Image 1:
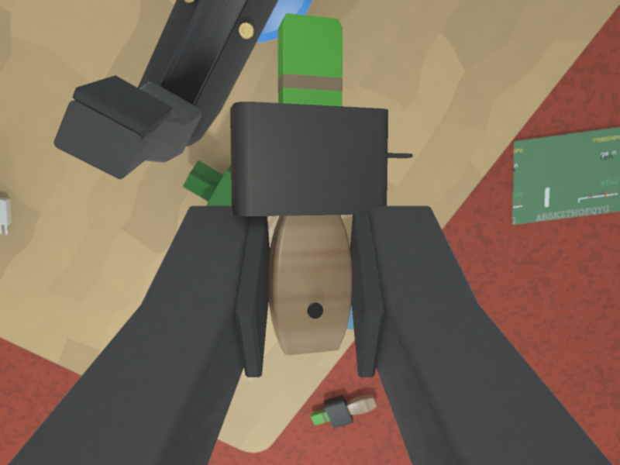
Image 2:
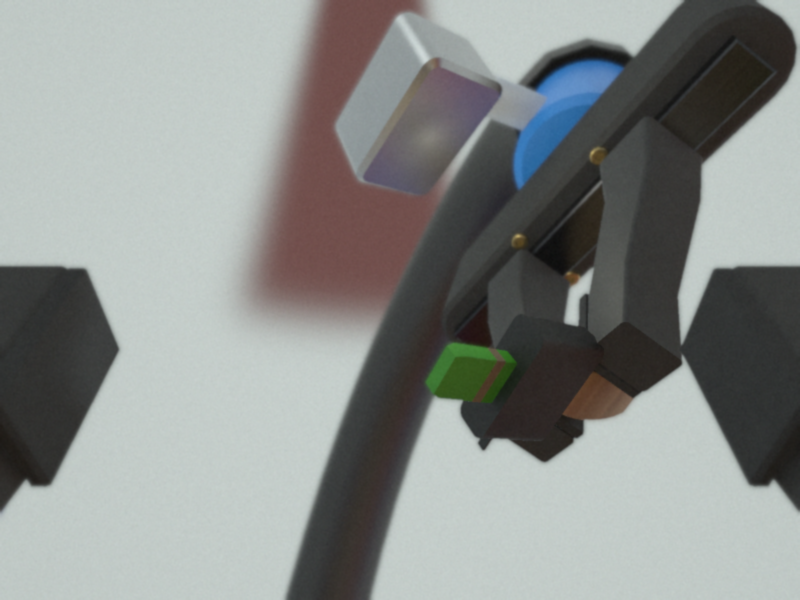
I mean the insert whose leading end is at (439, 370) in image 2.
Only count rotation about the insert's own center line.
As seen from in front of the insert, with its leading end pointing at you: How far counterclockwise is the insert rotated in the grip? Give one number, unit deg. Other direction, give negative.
16.1
